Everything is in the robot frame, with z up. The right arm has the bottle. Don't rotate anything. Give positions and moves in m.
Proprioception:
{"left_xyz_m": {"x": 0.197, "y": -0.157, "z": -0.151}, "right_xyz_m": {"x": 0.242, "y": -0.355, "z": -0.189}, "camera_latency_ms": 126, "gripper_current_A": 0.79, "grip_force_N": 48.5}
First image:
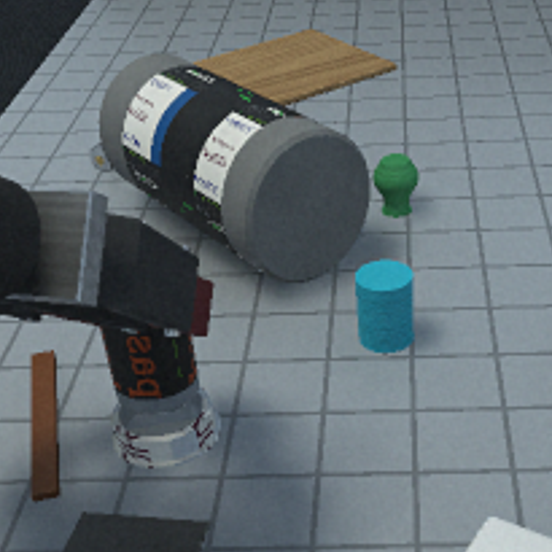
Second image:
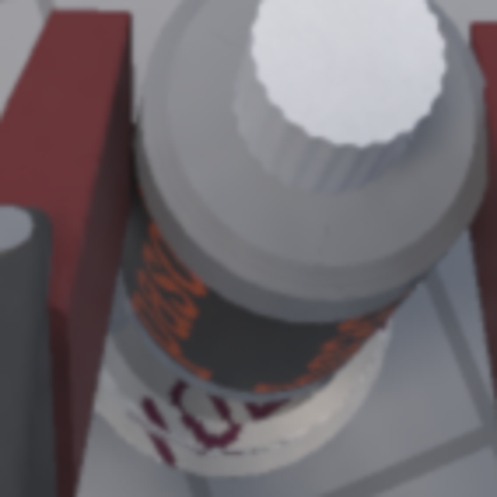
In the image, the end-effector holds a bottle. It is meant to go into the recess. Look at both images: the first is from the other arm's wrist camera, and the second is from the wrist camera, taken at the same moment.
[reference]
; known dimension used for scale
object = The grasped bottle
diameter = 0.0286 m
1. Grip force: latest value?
48.5 N
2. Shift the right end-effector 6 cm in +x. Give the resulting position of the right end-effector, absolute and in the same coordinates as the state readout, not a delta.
{"x": 0.302, "y": -0.355, "z": -0.189}
